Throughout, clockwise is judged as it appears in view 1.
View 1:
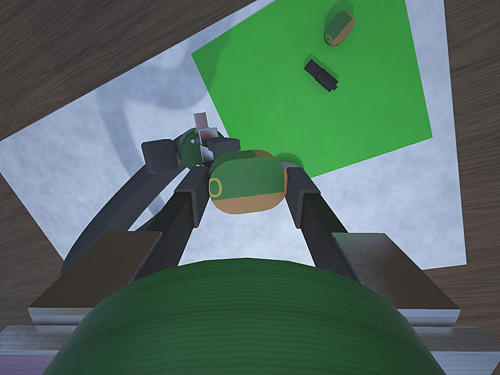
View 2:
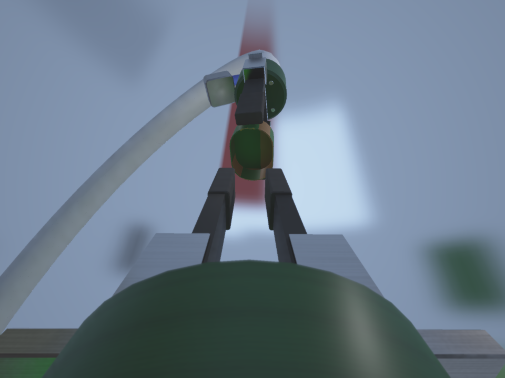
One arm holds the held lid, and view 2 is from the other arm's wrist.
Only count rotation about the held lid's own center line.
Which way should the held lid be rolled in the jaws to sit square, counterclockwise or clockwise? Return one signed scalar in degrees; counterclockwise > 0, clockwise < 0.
-4
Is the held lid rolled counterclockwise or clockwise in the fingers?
counterclockwise
